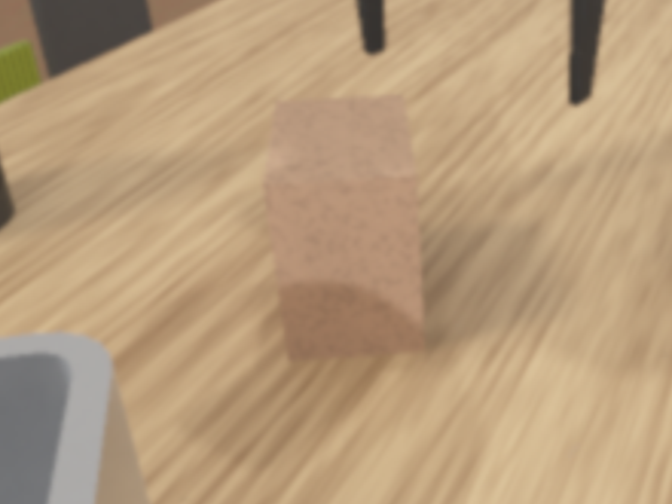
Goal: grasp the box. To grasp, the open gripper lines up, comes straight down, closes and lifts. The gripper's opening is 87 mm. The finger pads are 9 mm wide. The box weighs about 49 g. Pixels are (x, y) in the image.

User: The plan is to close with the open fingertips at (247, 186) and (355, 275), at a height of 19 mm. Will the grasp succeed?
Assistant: No.
